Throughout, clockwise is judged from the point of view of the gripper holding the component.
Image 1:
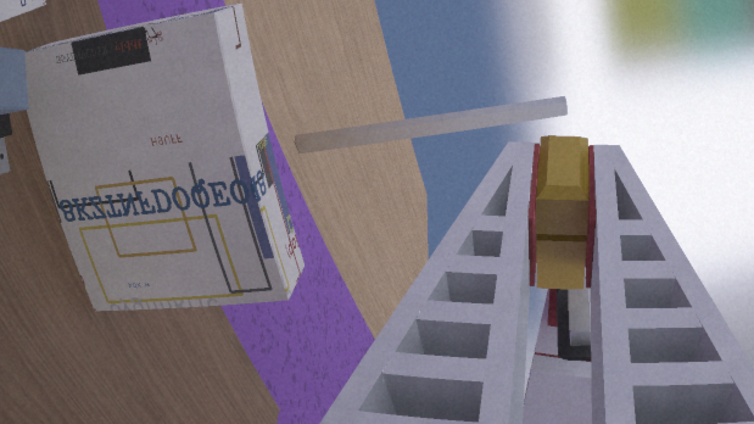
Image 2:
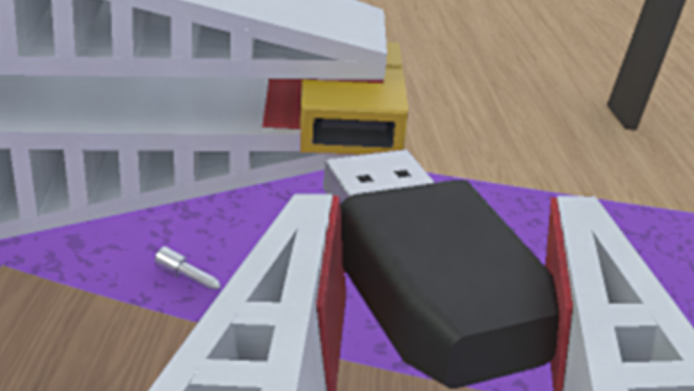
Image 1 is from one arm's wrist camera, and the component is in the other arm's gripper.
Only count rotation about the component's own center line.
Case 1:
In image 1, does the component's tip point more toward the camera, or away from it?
toward
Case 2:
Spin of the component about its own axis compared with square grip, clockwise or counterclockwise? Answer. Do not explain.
clockwise
